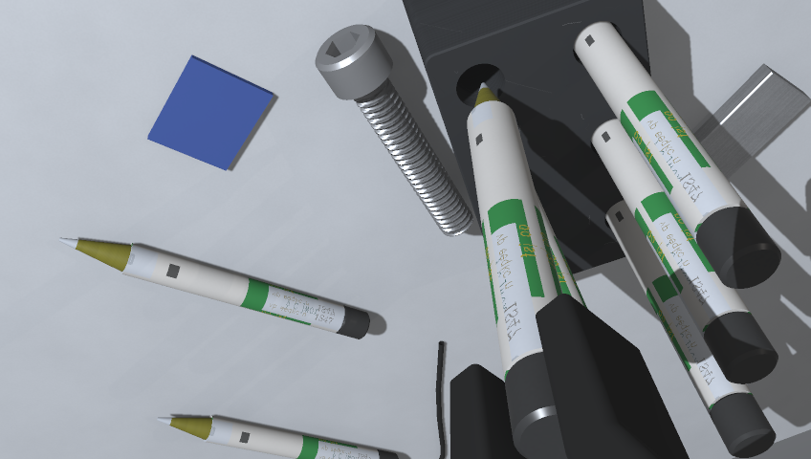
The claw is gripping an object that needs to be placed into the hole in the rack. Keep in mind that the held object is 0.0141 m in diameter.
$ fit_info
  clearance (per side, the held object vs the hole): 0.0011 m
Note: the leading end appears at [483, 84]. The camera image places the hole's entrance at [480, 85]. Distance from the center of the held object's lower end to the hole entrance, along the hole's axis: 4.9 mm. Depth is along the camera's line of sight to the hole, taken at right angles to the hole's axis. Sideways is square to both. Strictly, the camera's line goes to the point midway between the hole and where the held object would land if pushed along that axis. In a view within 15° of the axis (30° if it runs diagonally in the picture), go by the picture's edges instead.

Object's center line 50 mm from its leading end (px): [498, 160]
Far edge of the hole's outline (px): [488, 104]
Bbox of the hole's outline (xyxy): [456, 63, 505, 107]
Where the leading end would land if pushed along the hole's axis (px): [479, 76]
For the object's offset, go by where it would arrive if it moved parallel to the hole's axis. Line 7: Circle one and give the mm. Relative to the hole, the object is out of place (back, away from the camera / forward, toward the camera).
Forward, toward the camera, 3.3 mm
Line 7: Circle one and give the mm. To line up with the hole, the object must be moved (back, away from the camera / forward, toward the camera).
Back, away from the camera, 3.3 mm
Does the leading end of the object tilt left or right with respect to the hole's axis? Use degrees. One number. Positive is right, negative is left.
5
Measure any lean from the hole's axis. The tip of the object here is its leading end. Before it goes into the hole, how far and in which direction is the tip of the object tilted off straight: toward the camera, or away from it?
11° away from the camera
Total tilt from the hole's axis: 12°
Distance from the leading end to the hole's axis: 3.4 mm
